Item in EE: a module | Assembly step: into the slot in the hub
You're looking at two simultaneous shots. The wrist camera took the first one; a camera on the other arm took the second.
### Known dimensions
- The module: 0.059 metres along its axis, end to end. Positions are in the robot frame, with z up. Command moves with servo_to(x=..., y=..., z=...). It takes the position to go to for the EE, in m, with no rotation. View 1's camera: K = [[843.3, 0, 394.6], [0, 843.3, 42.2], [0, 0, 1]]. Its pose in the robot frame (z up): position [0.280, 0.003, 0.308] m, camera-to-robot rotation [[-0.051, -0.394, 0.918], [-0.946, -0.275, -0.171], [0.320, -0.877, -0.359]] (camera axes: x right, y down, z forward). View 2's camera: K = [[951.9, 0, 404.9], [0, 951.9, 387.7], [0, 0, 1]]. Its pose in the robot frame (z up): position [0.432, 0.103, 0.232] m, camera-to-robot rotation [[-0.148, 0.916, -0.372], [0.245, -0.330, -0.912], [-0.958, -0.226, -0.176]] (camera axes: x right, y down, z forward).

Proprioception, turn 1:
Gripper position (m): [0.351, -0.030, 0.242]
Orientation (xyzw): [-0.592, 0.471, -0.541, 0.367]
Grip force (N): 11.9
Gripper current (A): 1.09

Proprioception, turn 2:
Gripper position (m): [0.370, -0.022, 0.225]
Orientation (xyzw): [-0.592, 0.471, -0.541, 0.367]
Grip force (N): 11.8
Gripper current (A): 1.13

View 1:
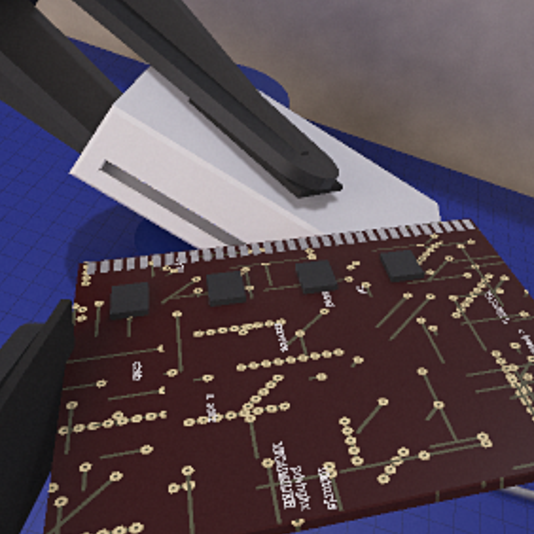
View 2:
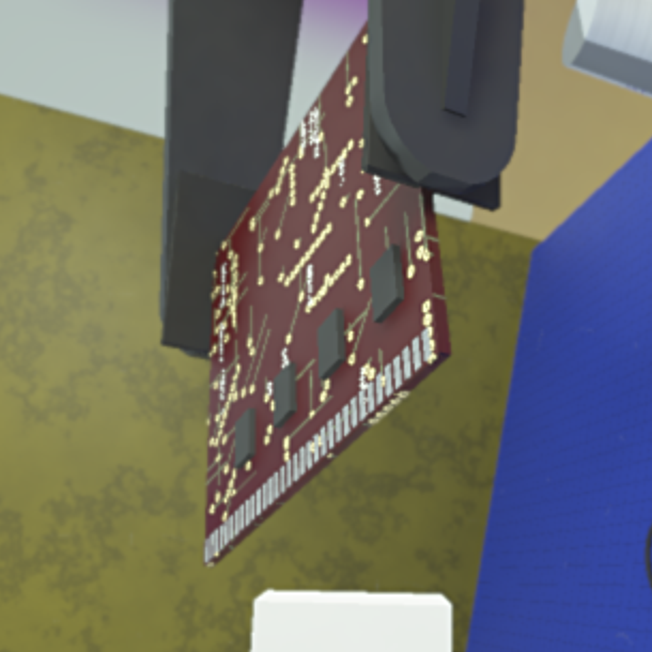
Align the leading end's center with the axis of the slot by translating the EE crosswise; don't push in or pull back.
servo_to(x=0.368, y=-0.018, z=0.212)
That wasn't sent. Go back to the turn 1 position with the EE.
servo_to(x=0.351, y=-0.030, z=0.242)
